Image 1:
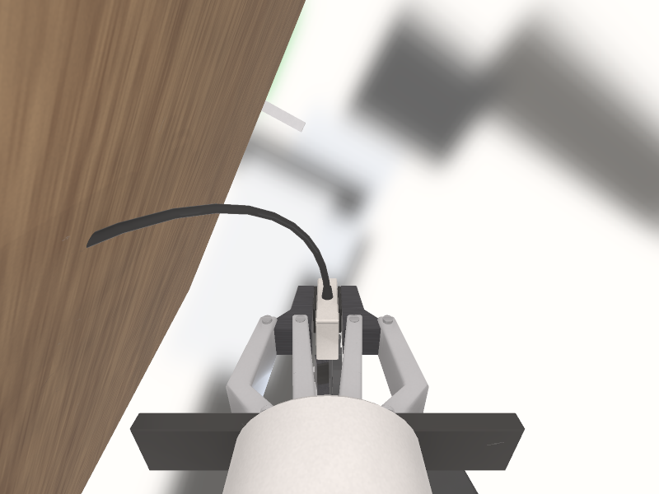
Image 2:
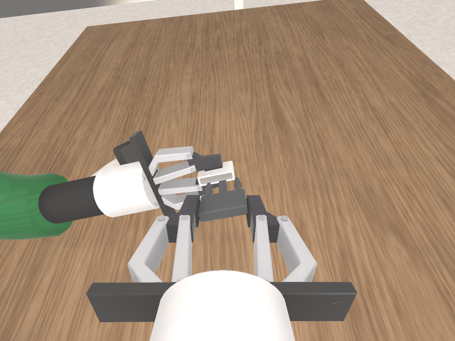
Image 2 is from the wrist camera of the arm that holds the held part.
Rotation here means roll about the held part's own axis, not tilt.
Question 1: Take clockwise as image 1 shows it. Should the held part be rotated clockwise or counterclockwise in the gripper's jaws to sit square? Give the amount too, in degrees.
12° counterclockwise
